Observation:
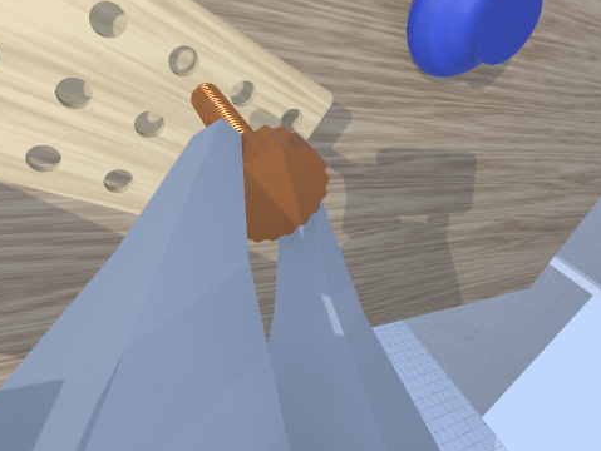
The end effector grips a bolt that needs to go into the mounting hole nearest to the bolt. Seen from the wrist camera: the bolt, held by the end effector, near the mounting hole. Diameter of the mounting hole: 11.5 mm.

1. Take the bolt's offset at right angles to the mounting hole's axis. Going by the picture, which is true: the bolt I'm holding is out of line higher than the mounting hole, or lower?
lower
